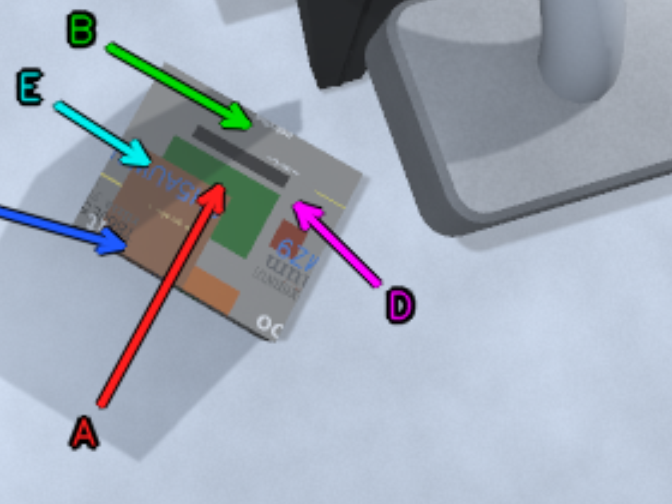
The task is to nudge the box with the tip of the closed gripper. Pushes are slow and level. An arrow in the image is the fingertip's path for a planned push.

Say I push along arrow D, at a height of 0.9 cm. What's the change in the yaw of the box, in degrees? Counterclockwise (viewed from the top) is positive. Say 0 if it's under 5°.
18
